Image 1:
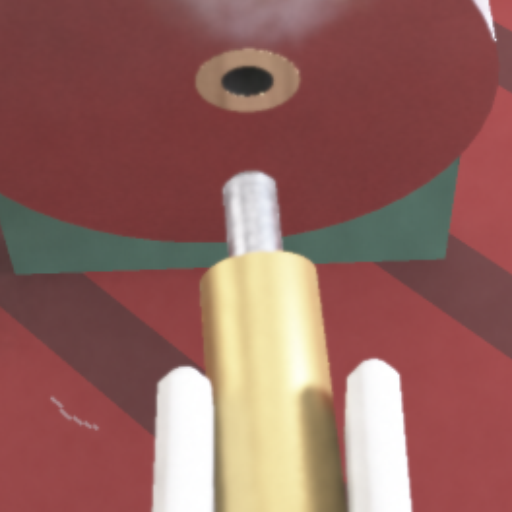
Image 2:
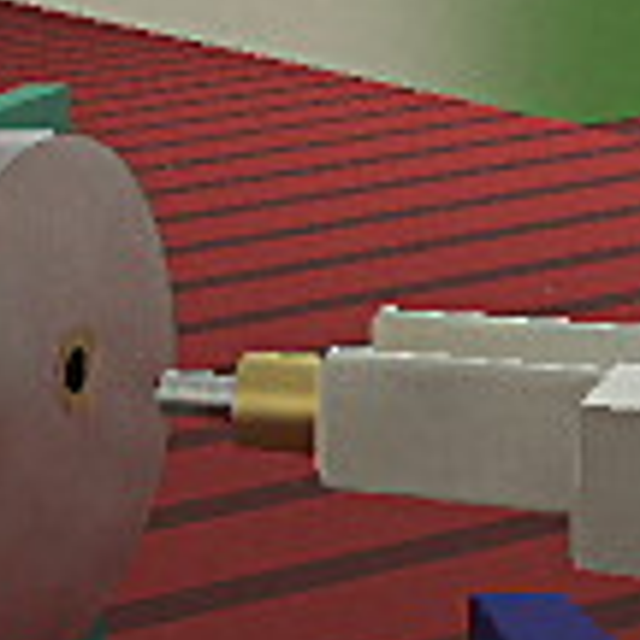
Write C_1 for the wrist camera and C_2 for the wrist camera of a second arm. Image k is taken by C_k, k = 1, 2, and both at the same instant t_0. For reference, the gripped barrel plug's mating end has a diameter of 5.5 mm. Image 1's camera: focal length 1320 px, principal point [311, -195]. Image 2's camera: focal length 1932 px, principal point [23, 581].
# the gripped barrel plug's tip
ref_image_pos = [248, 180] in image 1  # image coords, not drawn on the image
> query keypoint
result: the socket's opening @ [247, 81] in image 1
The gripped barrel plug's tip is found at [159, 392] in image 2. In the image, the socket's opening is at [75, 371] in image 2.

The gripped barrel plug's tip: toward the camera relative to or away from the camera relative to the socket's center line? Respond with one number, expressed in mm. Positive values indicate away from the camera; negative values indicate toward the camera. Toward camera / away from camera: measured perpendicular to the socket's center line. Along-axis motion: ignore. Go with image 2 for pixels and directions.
0.6

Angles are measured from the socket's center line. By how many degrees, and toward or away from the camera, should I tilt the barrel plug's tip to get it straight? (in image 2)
5 degrees, away from the camera.

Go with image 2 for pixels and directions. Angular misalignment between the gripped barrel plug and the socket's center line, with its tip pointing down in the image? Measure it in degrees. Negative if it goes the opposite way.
0

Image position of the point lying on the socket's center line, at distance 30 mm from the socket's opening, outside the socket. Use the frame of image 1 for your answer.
[249, 347]

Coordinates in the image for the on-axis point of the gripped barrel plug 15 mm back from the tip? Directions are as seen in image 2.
[277, 402]

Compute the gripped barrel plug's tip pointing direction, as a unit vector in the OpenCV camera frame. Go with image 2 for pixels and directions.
[-0.91, -0.12, 0.40]

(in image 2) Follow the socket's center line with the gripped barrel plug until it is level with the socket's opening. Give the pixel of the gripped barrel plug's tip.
[76, 384]

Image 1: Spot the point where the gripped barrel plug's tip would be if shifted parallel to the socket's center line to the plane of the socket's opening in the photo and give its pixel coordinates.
[248, 90]

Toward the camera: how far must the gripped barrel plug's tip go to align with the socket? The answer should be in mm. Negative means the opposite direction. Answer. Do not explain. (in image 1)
1.8

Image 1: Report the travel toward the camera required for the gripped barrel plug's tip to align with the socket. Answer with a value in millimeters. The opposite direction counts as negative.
1.8
